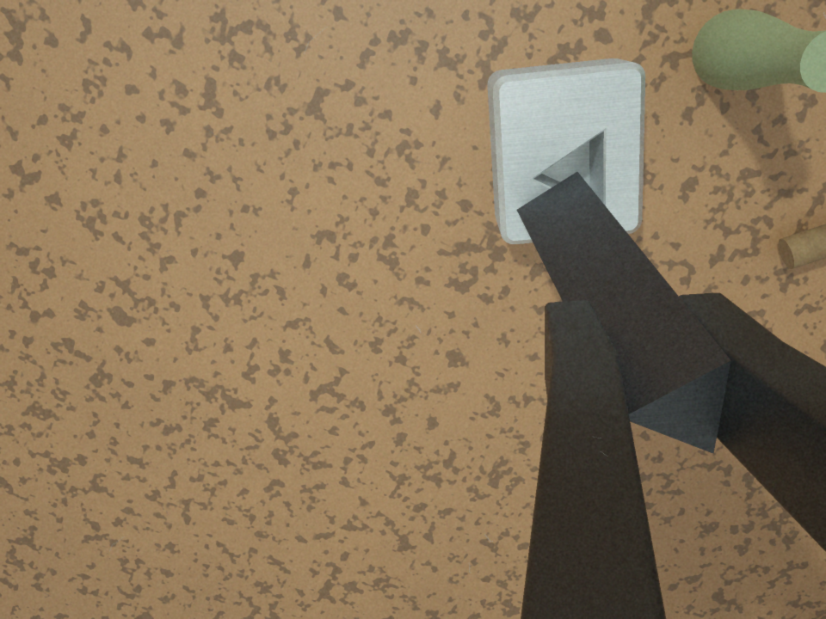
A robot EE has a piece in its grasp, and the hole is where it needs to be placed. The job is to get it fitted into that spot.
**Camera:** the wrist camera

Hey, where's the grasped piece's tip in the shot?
[556, 206]
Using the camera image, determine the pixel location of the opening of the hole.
[580, 174]
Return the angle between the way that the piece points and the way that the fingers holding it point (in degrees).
8.0
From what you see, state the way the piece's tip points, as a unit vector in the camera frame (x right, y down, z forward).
[-0.06, -0.49, 0.87]
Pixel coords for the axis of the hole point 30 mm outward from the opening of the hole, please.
[604, 200]
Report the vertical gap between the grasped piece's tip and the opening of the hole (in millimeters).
3.9
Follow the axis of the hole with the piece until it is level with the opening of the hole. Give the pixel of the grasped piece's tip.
[553, 202]
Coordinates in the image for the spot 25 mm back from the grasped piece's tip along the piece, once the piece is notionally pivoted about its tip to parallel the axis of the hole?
[572, 230]
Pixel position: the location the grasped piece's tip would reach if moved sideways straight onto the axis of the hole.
[583, 177]
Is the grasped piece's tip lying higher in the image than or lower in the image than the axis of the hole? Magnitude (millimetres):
8.2 mm lower
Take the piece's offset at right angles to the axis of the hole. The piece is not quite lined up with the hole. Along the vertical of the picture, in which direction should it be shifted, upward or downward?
Upward
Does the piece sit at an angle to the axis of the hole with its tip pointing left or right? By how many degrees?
4.6 degrees left
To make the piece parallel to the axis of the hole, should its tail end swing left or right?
left
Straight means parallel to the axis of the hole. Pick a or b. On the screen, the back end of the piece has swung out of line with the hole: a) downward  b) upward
a
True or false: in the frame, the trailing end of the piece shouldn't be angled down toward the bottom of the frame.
True
